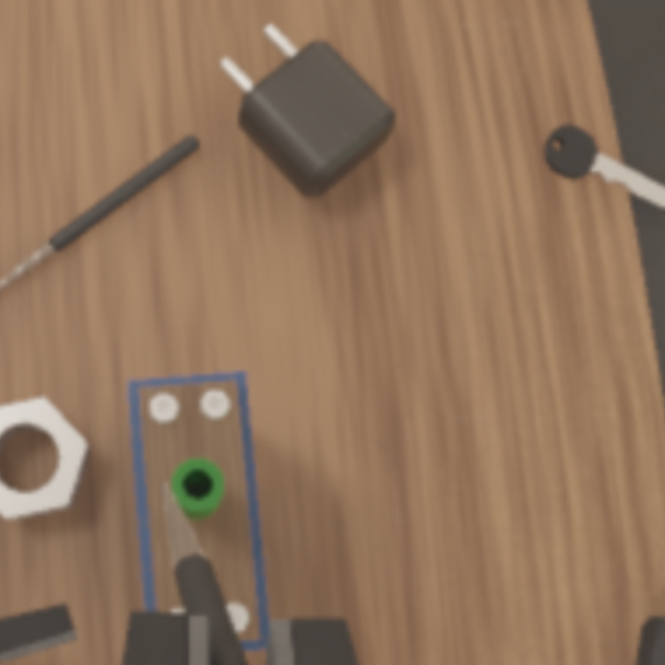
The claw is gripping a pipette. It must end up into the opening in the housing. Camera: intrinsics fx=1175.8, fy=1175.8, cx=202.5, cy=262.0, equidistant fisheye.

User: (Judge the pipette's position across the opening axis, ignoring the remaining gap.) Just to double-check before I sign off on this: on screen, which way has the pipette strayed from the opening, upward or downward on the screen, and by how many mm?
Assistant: Downward, 3.3 mm
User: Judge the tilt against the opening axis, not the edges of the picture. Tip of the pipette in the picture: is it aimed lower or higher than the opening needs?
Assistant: higher
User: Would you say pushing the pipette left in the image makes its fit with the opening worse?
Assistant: Yes
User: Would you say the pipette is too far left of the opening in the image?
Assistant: Yes
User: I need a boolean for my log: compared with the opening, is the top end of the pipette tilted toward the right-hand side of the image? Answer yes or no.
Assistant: yes
